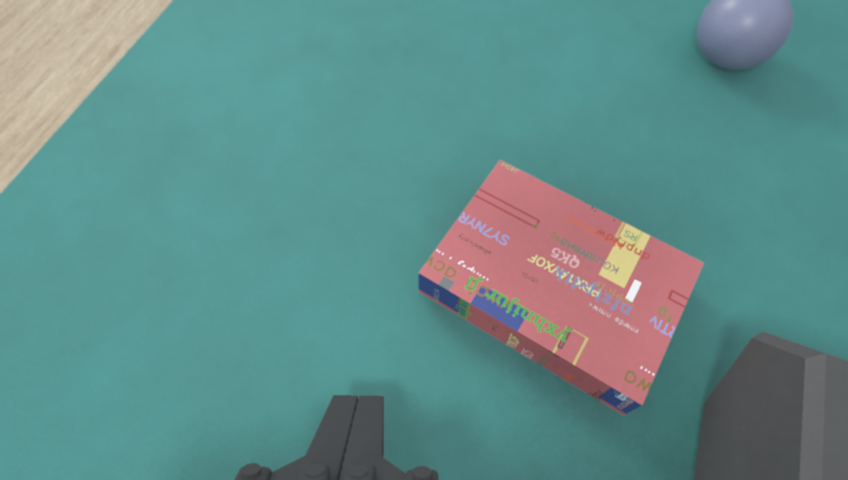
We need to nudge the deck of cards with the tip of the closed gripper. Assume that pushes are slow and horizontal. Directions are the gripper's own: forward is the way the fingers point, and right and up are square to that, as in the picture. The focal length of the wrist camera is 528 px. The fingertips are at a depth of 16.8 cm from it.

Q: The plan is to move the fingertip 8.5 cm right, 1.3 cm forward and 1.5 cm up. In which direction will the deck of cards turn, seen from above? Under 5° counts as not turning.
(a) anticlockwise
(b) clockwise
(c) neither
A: a

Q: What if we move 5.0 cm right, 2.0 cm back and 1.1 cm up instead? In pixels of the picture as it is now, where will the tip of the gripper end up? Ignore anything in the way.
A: (529, 428)
